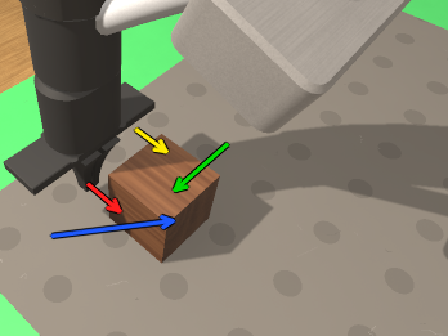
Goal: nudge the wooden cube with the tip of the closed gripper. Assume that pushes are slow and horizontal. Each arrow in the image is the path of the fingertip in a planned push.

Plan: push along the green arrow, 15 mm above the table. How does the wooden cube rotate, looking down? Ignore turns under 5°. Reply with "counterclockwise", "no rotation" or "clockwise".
no rotation
